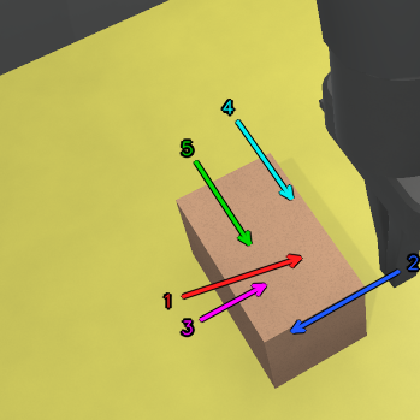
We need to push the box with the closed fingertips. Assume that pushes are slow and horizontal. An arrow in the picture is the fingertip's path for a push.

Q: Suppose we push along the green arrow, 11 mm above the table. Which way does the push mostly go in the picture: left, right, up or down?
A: down

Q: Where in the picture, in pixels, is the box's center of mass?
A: (272, 268)

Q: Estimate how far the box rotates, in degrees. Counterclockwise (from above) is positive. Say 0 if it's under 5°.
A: 0
